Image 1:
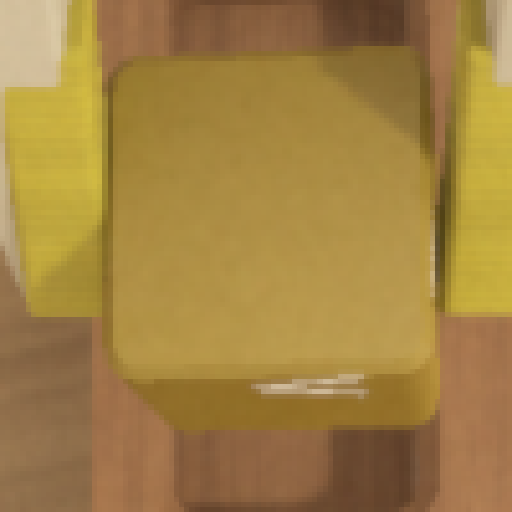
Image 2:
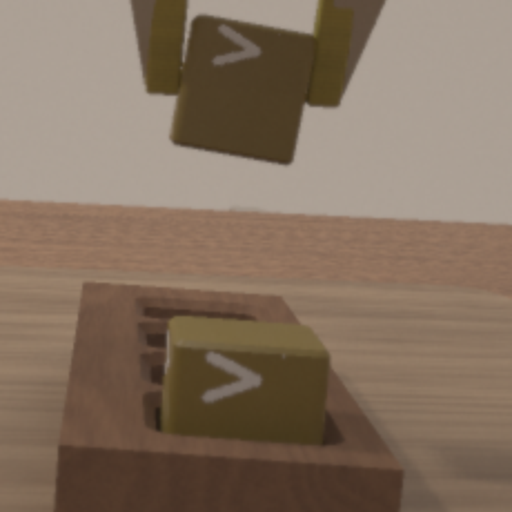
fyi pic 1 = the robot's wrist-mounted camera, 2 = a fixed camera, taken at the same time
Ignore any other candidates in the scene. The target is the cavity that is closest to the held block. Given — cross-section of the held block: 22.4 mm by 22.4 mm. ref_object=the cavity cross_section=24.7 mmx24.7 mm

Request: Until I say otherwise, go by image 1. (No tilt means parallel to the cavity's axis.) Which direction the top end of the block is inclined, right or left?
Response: It is inclined to the left.
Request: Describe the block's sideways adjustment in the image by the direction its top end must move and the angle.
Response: Right, 6°
